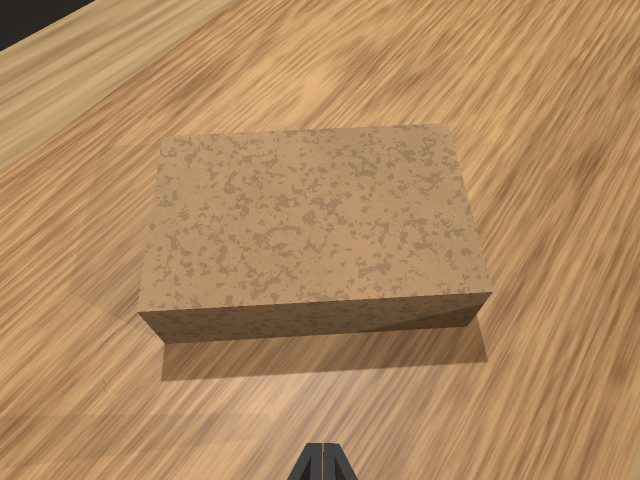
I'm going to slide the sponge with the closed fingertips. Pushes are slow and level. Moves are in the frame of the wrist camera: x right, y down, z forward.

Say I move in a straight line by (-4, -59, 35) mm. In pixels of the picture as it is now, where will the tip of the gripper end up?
(309, 233)

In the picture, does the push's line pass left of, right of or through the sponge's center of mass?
Through it

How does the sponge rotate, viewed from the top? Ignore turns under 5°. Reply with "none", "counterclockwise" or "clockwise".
none
